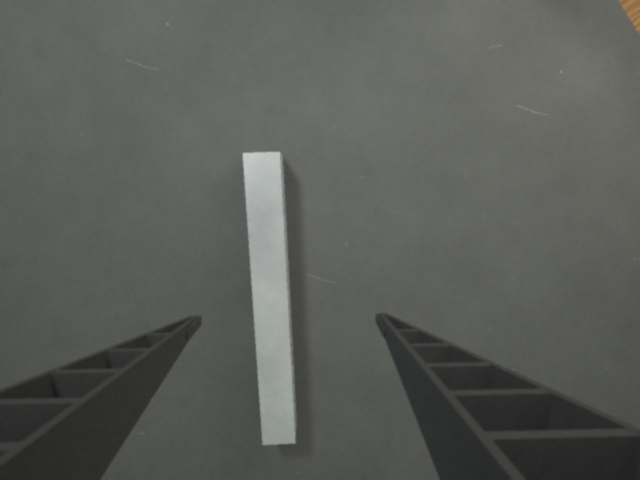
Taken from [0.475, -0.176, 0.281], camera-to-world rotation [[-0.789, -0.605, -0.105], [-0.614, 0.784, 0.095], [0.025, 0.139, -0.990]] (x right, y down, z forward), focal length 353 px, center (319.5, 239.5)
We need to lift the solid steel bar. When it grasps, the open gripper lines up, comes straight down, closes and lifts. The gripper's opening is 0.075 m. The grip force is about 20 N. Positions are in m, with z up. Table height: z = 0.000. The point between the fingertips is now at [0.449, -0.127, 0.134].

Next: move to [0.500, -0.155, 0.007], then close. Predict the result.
It swings in the fingers, since they grip too far from its center of mass.

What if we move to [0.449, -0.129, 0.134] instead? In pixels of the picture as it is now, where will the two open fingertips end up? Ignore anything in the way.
[204, 316] and [378, 313]

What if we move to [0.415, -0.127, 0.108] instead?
[270, 339] and [416, 337]

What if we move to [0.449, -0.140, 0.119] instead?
[227, 288] and [386, 286]

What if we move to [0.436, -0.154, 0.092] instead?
[272, 267] and [409, 266]
